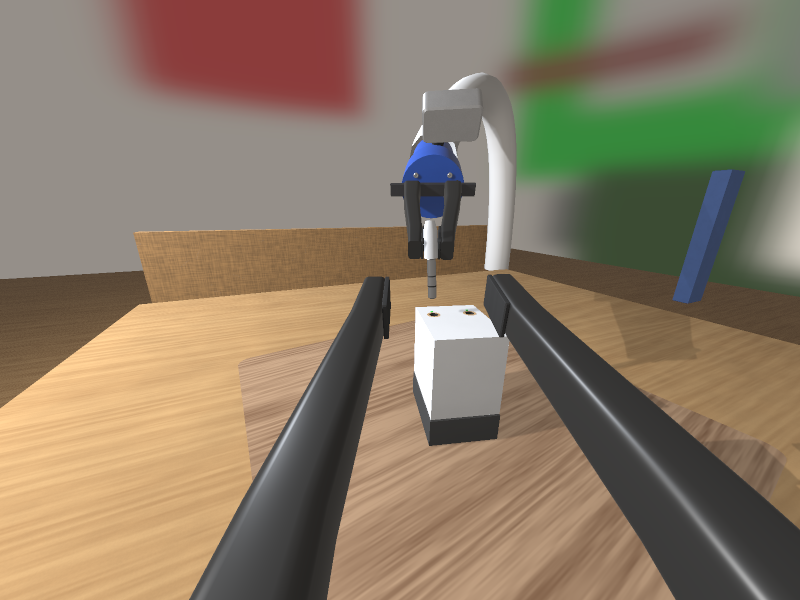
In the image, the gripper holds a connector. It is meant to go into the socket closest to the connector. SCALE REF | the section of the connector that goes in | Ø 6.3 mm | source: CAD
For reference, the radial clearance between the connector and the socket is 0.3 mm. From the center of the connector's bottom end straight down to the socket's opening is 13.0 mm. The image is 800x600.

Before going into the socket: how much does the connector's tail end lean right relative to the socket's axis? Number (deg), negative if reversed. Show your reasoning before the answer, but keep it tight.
Leading end at (432, 298)
50 mm back along its center line: (430, 229)
If it were straight, that would be at (435, 229)
The difference has a component of 5.1 px left
At about 1.45 px/mm, that's 5.1 / 1.45 = 3.5 mm
Its tail end leans asin(3.5 / 50) = 4° that way, so its leading end points right
Answer: -4
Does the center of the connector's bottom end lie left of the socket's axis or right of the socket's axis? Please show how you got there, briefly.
Leading end at (432, 298), socket at (433, 314)
Gap along the axis ≈ 13.0 mm
Pushed straight in, it lands at (431, 314)
Its miss has a component of 2.1 px left
Scale that way ≈ 1.33 px/mm
Offset = 2.1 / 1.33 = 1.6 mm
Answer: Left
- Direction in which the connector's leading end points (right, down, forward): [0.06, 0.96, 0.29]
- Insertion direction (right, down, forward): [-0.01, 0.95, 0.31]
